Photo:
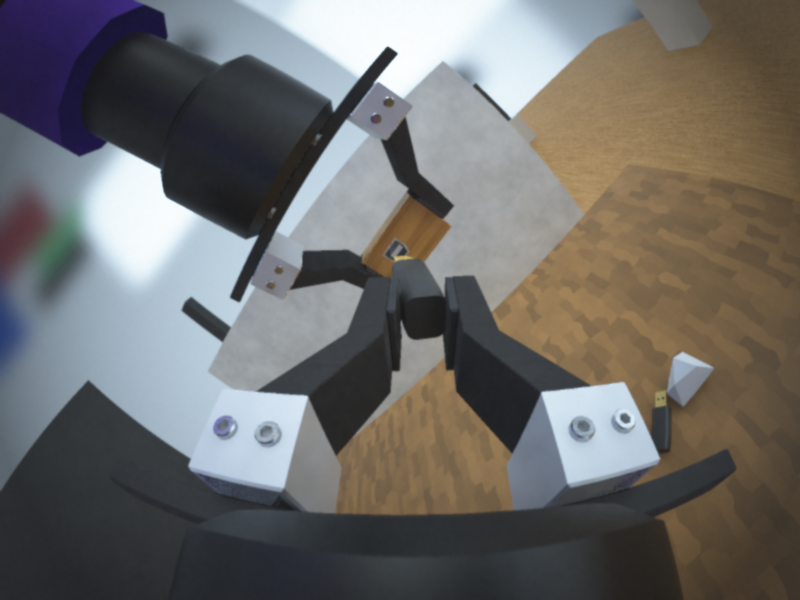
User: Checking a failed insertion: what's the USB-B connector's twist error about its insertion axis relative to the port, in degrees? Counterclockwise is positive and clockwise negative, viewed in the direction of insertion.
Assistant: 39°

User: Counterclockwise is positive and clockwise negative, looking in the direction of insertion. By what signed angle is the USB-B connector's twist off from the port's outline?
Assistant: +39°

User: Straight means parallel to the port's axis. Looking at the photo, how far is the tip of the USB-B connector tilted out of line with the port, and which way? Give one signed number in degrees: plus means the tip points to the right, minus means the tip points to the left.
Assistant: -2°

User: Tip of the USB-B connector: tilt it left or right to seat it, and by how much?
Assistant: Right by 2°

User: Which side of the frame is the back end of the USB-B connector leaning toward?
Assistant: Right

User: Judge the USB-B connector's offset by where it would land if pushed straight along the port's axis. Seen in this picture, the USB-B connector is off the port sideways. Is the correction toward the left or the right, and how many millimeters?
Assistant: Toward the left, 1 mm

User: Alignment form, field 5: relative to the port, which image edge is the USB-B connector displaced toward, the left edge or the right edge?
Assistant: Right edge

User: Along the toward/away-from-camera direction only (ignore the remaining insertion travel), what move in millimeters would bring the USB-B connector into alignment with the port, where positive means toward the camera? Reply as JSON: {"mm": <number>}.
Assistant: {"mm": -1}
